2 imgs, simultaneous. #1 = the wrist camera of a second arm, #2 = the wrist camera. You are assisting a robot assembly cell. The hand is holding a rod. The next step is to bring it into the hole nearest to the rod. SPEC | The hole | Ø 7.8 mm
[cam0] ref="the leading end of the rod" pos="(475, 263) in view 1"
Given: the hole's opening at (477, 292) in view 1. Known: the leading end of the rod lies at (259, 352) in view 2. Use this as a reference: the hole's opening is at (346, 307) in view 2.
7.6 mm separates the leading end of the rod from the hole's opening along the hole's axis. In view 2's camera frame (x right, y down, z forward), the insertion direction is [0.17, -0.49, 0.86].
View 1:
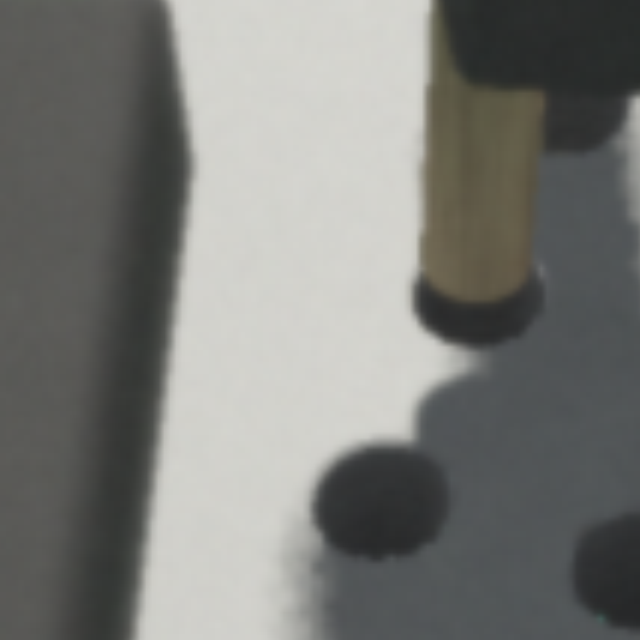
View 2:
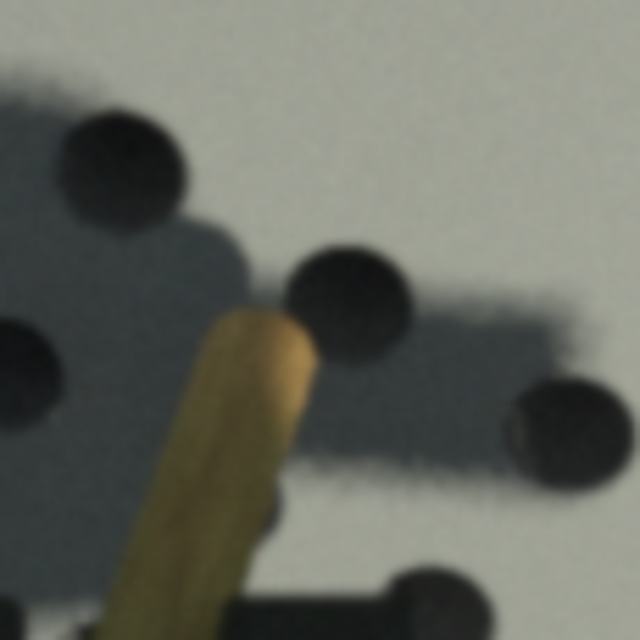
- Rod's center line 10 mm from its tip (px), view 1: (481, 149)
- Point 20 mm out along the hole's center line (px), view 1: (454, 58)
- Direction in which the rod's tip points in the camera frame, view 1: [-0.08, 0.68, 0.73]
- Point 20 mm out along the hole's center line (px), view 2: (309, 460)
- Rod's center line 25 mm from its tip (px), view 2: (173, 605)
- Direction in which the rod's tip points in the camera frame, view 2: [0.21, -0.56, 0.80]
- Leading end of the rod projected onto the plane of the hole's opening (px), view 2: (275, 299)
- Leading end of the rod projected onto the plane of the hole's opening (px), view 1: (483, 348)

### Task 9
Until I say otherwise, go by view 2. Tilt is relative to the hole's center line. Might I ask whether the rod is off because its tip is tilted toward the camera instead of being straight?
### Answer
Yes

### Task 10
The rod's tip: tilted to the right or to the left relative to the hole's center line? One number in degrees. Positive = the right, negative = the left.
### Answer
1

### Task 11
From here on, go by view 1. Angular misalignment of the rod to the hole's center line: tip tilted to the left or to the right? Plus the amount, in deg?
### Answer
Left, 6°
